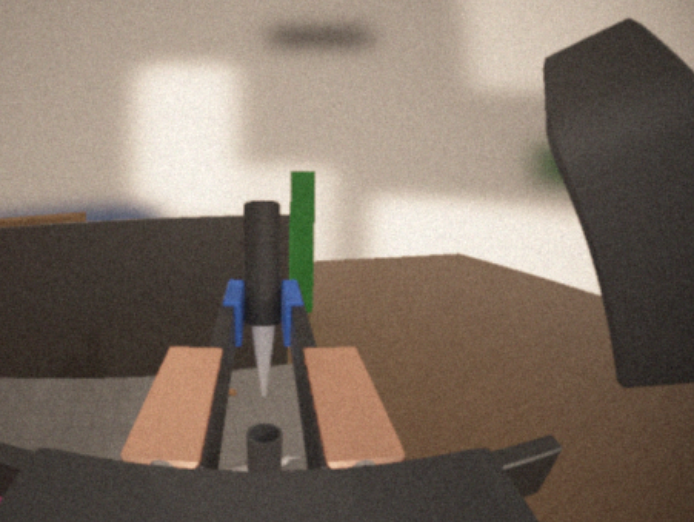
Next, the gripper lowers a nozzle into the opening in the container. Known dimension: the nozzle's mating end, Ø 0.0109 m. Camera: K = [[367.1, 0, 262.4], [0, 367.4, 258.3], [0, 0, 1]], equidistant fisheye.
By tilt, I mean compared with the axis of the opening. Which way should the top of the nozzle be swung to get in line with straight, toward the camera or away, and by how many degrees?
Toward the camera, 11°
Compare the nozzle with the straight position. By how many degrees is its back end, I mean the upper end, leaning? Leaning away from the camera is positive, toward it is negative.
+11°
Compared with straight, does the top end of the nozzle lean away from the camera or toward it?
away
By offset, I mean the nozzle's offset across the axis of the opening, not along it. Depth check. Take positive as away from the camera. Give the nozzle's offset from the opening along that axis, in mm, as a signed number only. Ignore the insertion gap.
-18.3
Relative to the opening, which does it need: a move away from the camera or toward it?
away
